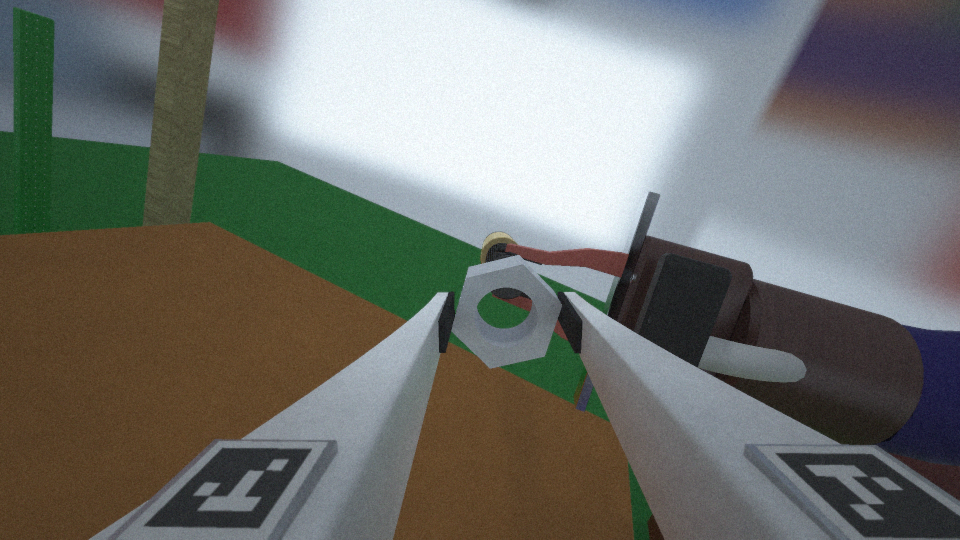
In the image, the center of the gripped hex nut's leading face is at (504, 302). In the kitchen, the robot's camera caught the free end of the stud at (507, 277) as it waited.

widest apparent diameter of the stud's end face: 42 px
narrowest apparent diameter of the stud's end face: 41 px
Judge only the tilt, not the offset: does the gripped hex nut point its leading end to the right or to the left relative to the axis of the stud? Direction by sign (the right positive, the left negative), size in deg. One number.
0
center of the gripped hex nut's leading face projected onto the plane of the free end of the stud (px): (501, 289)
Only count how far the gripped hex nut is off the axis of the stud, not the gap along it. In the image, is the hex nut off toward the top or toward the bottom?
Bottom
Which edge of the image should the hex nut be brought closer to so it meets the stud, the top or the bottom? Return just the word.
top
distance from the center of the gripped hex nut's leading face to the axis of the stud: 6.8 mm
